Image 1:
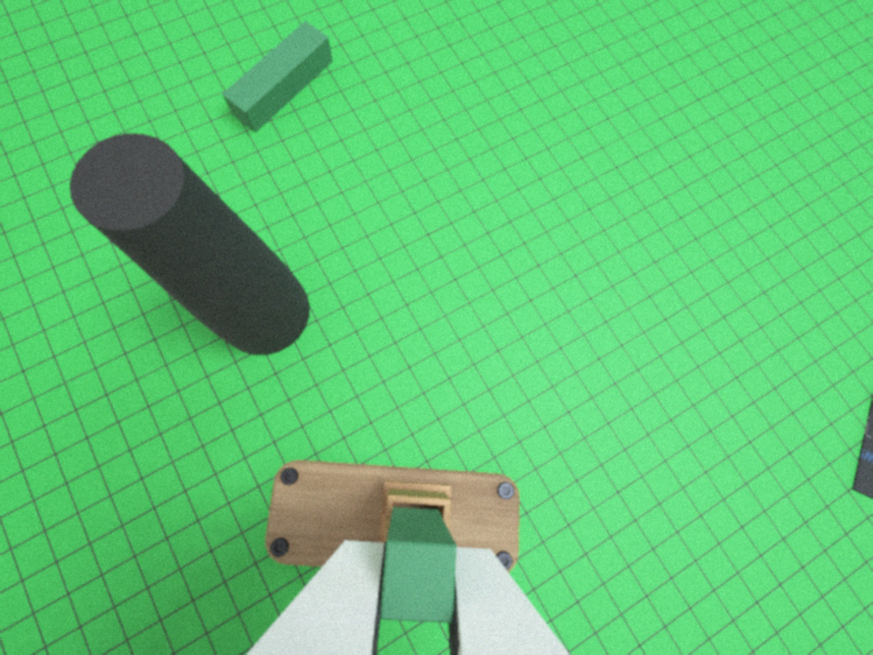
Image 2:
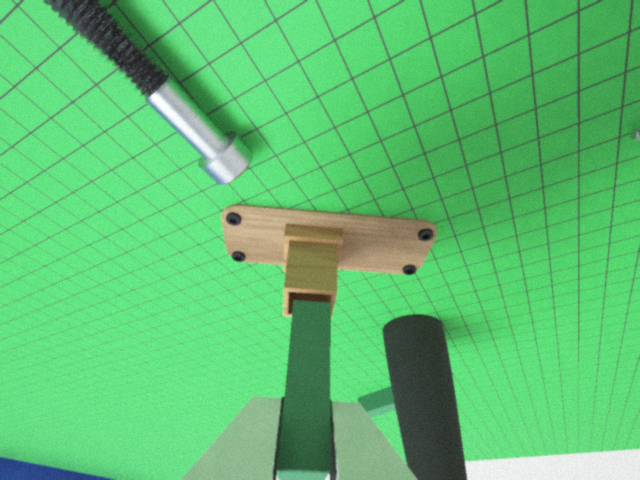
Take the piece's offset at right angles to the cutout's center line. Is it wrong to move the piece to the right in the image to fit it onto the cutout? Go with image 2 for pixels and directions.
Yes
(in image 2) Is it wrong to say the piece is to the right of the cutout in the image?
No
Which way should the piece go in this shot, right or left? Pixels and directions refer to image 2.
It should go left.
